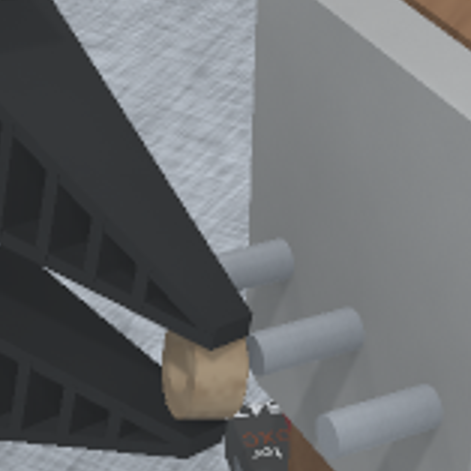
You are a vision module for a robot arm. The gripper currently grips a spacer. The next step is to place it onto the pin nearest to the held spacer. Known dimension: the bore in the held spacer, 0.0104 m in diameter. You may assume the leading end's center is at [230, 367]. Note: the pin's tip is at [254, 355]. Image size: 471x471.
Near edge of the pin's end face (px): [262, 353]
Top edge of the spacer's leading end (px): [228, 316]
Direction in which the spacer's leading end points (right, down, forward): [0.91, -0.03, 0.41]
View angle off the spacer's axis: 69°
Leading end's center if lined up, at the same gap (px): [230, 361]
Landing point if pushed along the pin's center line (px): [253, 360]
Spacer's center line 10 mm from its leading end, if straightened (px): [182, 380]

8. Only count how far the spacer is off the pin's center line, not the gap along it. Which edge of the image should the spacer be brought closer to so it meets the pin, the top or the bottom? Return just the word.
top

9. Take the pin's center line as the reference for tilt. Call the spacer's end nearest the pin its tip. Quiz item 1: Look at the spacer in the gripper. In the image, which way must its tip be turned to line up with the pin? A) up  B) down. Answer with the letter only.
A

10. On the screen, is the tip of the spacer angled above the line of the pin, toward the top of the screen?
No

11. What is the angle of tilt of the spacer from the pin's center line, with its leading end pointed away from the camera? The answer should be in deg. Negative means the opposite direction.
-1
